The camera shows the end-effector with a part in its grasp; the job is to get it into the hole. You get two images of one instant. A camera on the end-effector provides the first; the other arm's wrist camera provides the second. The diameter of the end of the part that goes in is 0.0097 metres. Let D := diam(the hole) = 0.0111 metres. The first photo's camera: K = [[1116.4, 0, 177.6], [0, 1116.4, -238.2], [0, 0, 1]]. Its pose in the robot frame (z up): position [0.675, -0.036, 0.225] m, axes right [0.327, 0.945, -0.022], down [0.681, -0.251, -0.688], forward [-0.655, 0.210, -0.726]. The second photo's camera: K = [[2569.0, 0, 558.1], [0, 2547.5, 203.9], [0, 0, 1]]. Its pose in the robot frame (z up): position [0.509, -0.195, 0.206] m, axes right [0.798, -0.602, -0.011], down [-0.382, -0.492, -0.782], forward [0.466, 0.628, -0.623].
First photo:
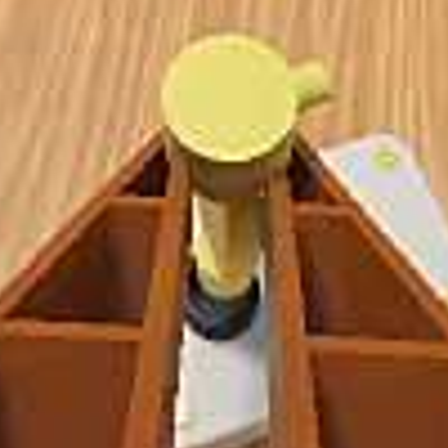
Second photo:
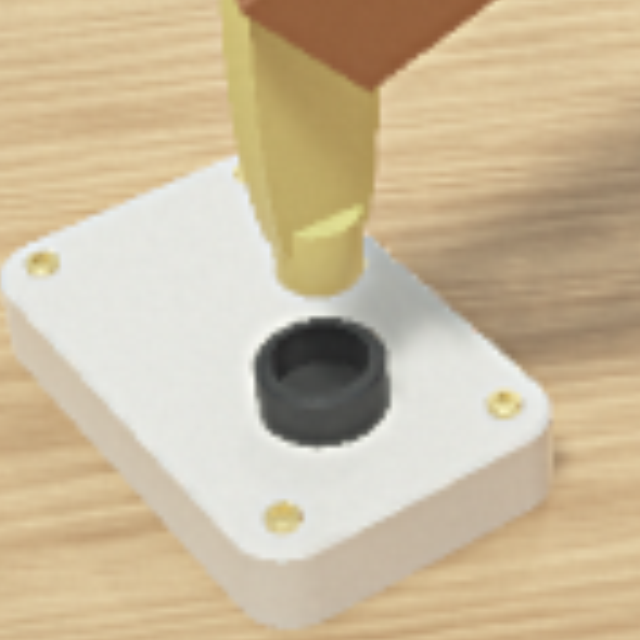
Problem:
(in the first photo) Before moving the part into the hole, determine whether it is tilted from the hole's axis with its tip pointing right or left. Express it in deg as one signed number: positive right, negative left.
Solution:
0
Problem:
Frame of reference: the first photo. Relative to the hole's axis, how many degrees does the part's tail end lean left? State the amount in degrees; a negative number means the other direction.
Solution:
0
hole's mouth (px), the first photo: (218,285)
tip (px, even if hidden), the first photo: (225,268)
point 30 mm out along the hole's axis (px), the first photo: (219,219)
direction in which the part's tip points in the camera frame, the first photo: [0.02, 0.69, 0.73]
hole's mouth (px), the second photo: (319,358)
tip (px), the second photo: (319,270)
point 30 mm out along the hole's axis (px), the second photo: (299,140)
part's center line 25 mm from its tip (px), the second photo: (303,81)
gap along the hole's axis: 11.5 mm
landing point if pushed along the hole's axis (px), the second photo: (327,350)
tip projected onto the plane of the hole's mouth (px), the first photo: (224,291)
